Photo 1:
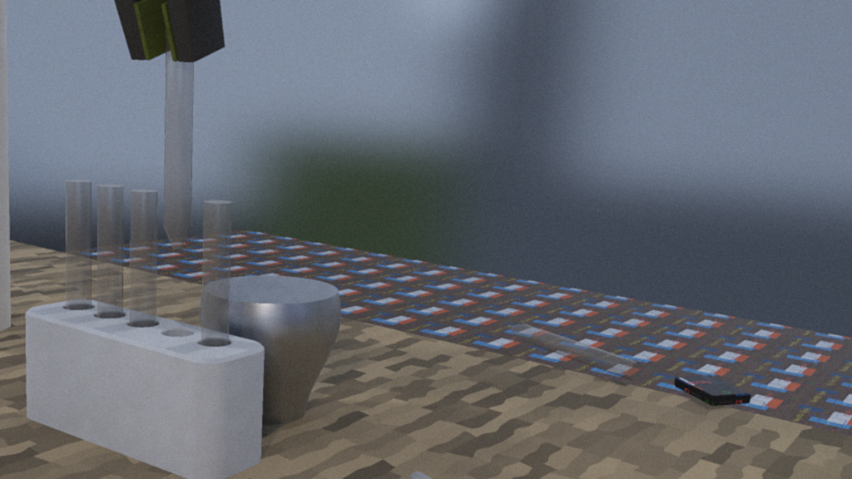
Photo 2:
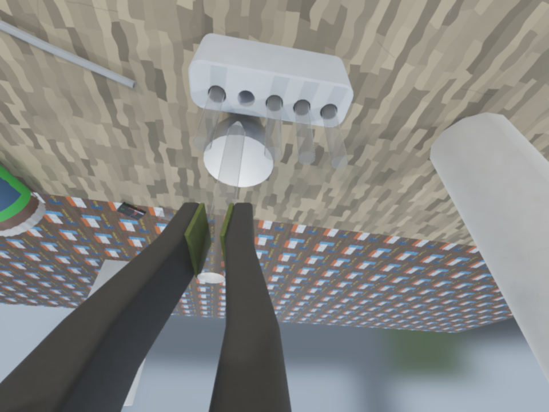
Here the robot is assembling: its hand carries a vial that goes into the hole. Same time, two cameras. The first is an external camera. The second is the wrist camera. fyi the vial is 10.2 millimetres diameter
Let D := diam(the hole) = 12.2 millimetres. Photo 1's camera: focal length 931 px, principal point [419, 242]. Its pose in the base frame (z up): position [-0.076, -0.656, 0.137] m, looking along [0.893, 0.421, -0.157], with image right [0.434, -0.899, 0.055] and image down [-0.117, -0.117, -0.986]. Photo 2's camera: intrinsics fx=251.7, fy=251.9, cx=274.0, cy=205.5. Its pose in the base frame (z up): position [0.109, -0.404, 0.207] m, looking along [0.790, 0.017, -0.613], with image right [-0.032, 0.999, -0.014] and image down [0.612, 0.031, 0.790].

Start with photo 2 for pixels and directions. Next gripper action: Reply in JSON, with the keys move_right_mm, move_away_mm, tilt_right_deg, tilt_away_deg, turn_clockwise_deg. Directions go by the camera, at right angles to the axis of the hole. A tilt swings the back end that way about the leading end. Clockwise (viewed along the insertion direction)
{"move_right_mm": 2.4, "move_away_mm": 2.9, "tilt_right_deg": 0, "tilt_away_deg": 0, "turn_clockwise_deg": 0}

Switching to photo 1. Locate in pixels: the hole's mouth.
[177, 332]

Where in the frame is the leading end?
[177, 249]

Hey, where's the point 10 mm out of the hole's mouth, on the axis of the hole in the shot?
[178, 307]

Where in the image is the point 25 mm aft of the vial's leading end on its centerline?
[178, 184]

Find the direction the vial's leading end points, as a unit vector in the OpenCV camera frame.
[-0.06, 0.99, 0.16]

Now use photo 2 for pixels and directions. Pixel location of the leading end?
[238, 123]

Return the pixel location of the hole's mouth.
[246, 99]

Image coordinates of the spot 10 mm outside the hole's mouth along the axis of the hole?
[244, 106]

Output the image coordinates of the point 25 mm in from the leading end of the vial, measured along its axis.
[233, 150]

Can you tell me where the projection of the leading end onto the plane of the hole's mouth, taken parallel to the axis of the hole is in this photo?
[243, 94]

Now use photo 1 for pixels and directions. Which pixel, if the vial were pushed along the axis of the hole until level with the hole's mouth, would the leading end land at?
[175, 334]

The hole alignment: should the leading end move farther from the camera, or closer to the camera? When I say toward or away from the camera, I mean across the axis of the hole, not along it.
farther

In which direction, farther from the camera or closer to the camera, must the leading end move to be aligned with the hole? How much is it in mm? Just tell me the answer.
3.7 mm farther
